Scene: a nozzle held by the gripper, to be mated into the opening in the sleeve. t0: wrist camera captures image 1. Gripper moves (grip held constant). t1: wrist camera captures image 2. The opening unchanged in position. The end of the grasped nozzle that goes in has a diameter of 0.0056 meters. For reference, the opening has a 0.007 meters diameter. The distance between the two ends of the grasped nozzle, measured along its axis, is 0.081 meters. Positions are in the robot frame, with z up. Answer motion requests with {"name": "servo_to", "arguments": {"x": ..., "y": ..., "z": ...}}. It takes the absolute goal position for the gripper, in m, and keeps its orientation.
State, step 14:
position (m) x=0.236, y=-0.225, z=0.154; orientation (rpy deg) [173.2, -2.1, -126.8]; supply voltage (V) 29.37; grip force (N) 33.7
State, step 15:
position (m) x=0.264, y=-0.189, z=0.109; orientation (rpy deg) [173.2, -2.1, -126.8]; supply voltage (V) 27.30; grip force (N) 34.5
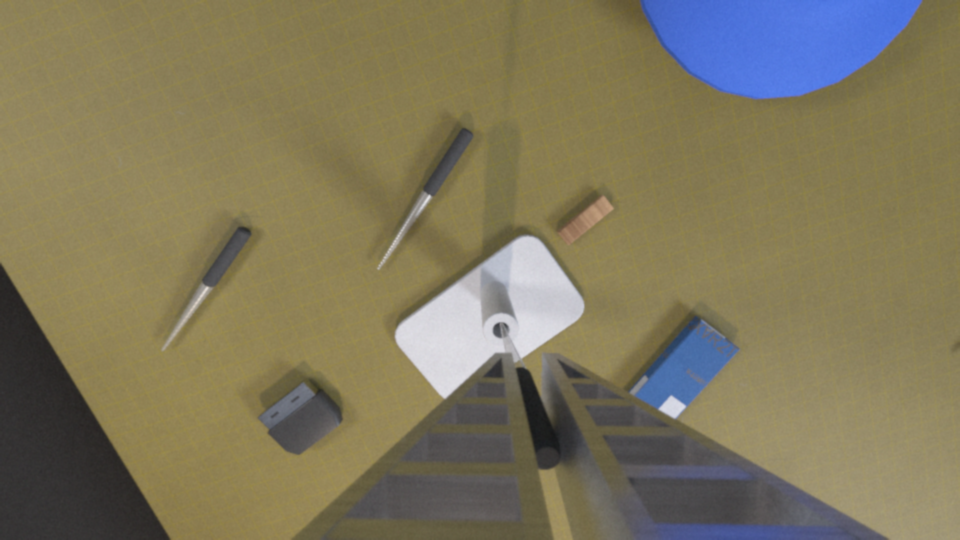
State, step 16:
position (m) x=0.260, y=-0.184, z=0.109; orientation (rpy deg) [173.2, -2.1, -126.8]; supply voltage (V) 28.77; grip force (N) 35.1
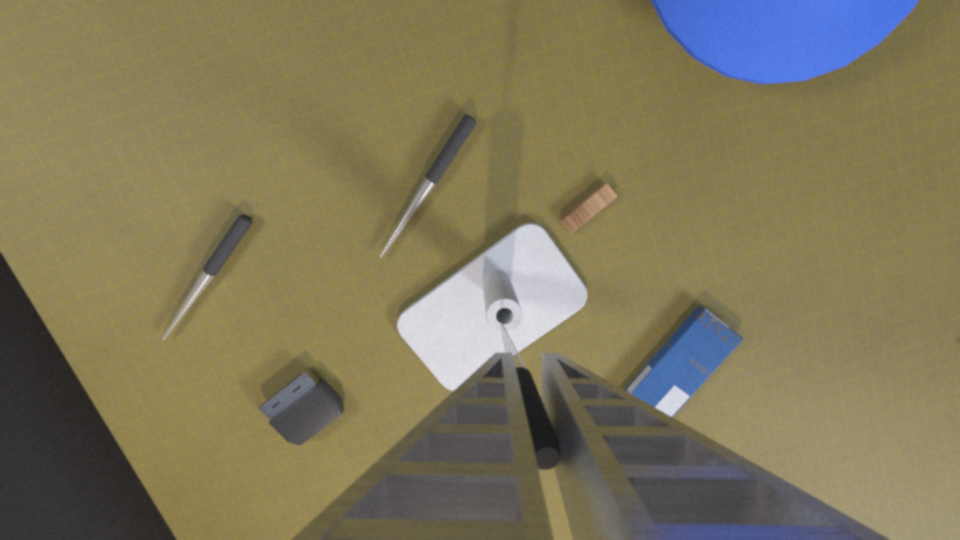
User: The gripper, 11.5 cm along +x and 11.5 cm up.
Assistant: {"name": "servo_to", "arguments": {"x": 0.375, "y": -0.184, "z": 0.224}}
